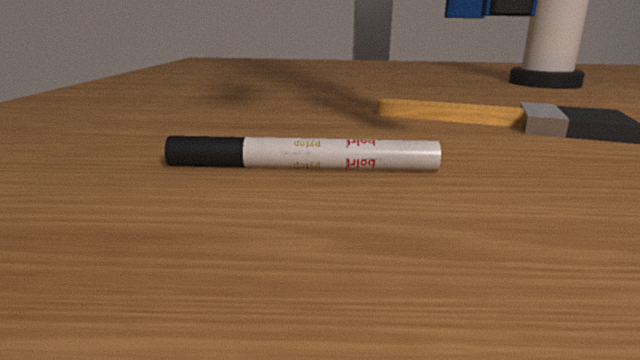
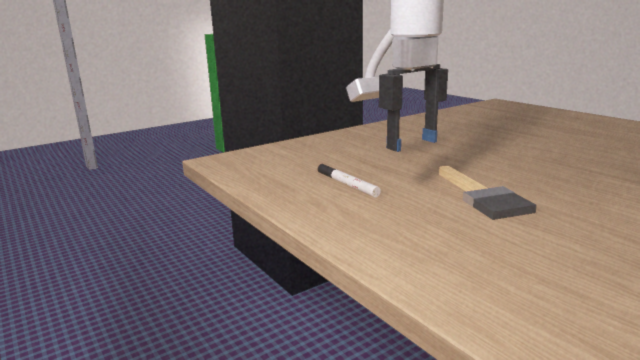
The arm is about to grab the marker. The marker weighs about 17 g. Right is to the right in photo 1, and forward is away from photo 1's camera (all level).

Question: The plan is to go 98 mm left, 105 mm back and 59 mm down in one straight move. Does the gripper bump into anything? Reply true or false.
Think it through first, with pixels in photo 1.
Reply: Path of the gripper's tip: (482, 17) to (297, 179)
Height above the table: 77 mm to 18 mm
Nothing is in the way.
Answer: false
